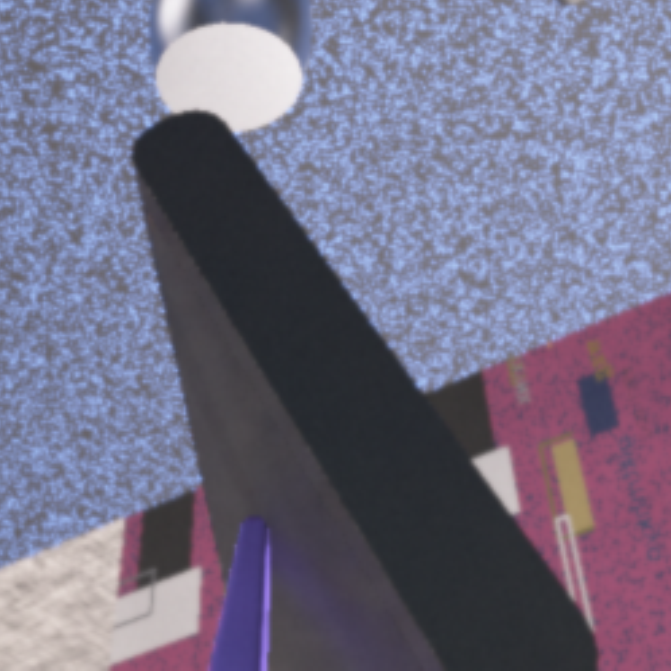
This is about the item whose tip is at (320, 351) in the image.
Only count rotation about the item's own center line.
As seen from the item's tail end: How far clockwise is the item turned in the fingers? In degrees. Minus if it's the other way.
31.4

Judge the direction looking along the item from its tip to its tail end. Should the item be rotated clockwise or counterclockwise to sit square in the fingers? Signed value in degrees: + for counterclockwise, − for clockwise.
-31.4

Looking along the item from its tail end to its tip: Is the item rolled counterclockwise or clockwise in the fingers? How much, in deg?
31.4° clockwise
